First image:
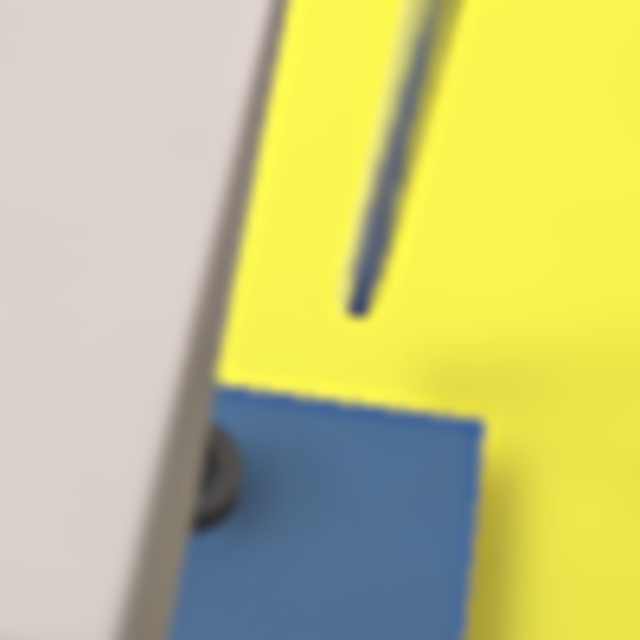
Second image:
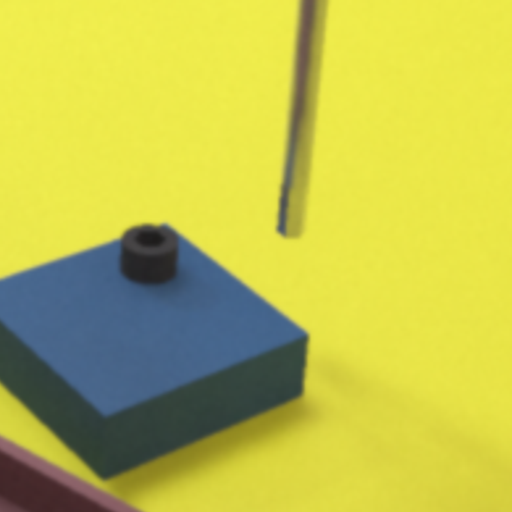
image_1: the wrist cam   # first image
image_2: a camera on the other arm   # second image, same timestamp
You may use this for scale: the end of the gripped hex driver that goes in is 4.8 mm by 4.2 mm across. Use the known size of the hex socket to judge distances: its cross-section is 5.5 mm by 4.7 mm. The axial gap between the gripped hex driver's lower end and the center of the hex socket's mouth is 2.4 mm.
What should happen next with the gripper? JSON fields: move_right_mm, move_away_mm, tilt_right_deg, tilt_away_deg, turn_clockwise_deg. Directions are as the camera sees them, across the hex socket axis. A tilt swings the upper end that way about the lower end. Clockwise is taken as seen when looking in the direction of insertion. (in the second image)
{"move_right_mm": -22.4, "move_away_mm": -1.0, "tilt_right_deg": 0, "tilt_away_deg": 2, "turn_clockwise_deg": 0}
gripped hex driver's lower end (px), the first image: (358, 300)
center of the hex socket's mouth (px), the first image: (193, 466)
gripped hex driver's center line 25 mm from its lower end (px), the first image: (384, 197)
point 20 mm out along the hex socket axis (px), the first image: (196, 389)
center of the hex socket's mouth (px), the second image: (149, 238)
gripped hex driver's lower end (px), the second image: (290, 233)
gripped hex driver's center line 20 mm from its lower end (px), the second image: (300, 126)
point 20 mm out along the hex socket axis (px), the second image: (155, 129)
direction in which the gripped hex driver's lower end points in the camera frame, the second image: [-0.11, 0.83, 0.55]
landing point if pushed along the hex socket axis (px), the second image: (289, 245)
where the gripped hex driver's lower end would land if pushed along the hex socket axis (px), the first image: (356, 309)
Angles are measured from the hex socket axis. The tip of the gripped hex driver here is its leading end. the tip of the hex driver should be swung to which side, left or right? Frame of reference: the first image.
right
